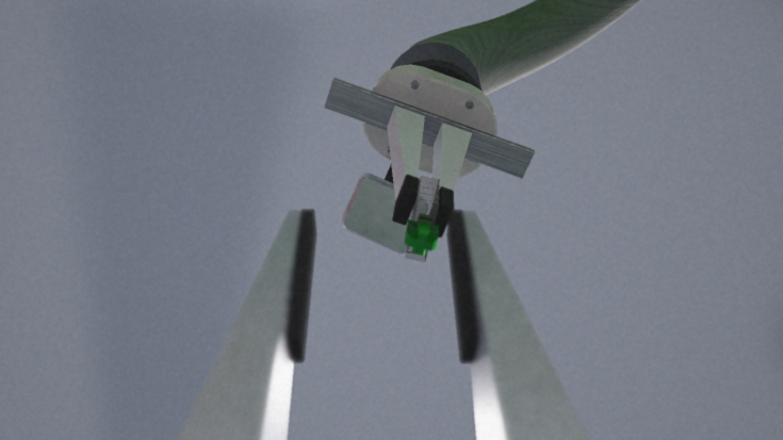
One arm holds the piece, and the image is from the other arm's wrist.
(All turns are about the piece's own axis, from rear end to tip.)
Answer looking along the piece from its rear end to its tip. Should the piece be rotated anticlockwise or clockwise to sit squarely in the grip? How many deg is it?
anticlockwise, 9°

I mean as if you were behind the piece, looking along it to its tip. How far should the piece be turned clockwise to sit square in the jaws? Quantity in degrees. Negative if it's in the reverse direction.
-9

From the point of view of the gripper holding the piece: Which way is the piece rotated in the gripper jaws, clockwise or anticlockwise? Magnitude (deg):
clockwise, 9°
